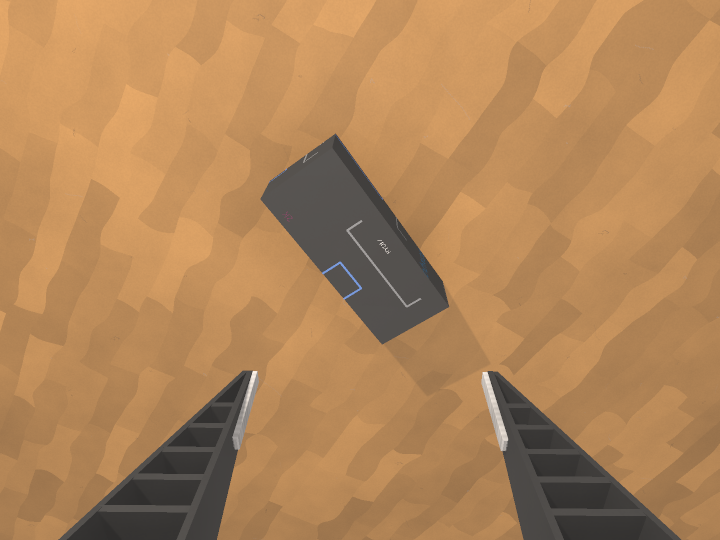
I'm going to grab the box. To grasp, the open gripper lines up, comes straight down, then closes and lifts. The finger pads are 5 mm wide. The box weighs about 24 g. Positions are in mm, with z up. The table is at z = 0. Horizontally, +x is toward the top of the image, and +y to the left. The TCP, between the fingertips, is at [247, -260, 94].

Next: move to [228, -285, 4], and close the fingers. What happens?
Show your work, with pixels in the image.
Open fingertips: [340, 296] and [493, 296]
Their height above the table: 4 mm
Way in: clear.
The fingers overlap it by 21 mm from their tips.
They meet a corner or a slope.
That's too steep for friction to hold.
Answer: It slips out as the fingers close.
